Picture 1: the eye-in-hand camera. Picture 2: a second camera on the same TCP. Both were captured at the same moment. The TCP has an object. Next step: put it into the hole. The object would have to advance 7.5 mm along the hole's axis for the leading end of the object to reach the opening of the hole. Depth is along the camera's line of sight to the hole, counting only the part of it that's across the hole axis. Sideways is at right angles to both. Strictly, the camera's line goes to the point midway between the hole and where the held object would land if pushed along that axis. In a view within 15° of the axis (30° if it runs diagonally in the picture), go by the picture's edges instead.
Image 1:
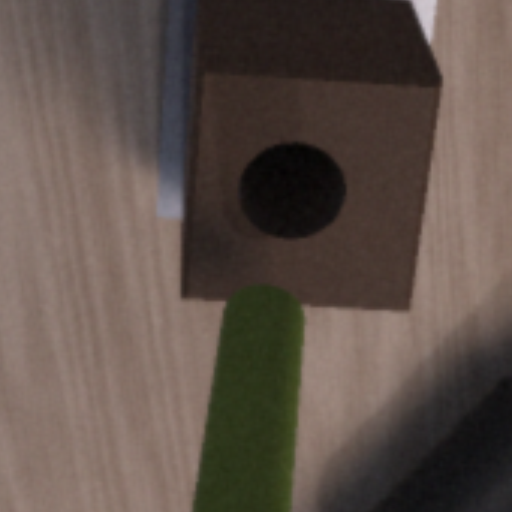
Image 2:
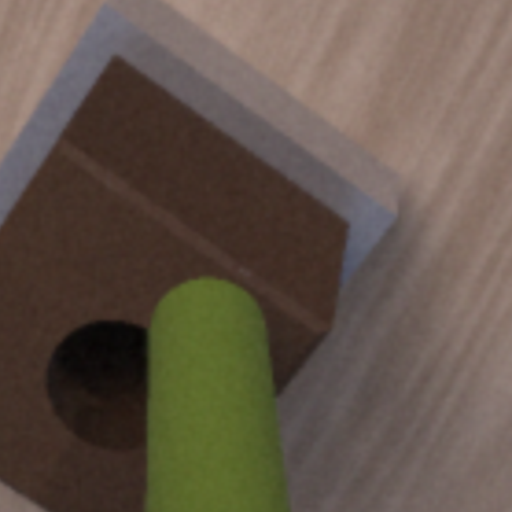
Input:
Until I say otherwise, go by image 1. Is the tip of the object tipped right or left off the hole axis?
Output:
right
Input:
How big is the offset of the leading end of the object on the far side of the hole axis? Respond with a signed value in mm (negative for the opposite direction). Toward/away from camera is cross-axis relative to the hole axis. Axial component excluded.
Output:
11.4
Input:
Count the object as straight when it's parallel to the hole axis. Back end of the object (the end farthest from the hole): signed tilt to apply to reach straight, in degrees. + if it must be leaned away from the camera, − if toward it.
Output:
-5°
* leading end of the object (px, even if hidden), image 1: [264, 315]
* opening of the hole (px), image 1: [292, 191]
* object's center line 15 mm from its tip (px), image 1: [254, 401]
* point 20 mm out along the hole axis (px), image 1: [303, 278]
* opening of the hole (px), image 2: [116, 386]
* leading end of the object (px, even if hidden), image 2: [207, 331]
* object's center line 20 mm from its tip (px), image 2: [213, 433]
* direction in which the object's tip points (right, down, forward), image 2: [-0.06, -0.48, 0.88]
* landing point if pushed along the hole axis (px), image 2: [218, 297]
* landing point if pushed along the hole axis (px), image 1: [261, 282]
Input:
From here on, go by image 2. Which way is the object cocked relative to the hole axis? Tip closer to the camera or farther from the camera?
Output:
farther
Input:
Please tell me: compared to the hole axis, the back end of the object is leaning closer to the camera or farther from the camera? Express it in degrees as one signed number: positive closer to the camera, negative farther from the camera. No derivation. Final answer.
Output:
4
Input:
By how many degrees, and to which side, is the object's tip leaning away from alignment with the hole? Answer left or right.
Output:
7 degrees, left
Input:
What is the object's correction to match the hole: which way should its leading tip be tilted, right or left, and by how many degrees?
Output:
Right, 7 degrees
